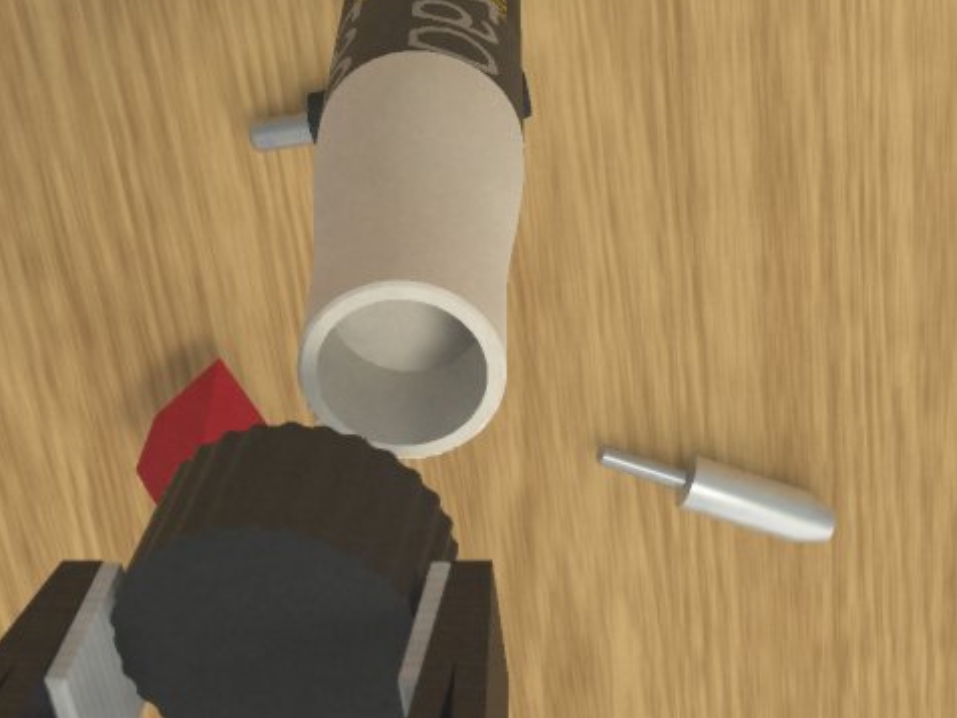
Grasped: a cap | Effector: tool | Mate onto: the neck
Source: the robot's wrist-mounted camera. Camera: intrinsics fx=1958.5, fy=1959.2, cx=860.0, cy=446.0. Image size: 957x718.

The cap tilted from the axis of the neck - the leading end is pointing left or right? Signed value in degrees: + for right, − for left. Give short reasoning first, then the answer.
Leading end at (310, 542)
10 mm back along its center line: (282, 618)
If it were straight, that would be at (300, 611)
The difference has a component of 17.2 px left
At about 12.77 px/mm, that's 17.2 / 12.77 = 1.3 mm
Its tail end leans asin(1.3 / 10) = 7° that way, so its leading end points right
Answer: +7

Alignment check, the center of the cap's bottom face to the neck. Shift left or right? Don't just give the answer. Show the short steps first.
Leading end at (310, 542), neck at (402, 374)
Gap along the axis ≈ 17.1 mm
Pushed straight on, it lands at (325, 438)
Its miss has a component of 69.1 px left
Scale that way ≈ 11.19 px/mm
Offset = 69.1 / 11.19 = 6.2 mm
Answer: right

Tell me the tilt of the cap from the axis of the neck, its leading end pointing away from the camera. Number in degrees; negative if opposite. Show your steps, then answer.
If it were straight, the cap would be seen about 34° from end-on
It's seen about 41° from end-on
Its tail end leans 41 - 34 = 7° farther from the camera, so its leading end points closer to the camera
Answer: -7

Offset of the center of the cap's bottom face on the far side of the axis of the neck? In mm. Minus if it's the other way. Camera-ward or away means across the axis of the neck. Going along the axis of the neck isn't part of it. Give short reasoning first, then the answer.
Leading end at (310, 542), neck at (402, 374)
Gap along the axis ≈ 17.1 mm
Pushed straight on, it lands at (325, 438)
Its miss has a component of 73.0 px farther from the camera
Scale that way ≈ 9.34 px/mm
Offset = 73.0 / 9.34 = 7.8 mm
Answer: +7.8
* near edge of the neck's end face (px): (414, 283)
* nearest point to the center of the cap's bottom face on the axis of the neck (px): (394, 473)
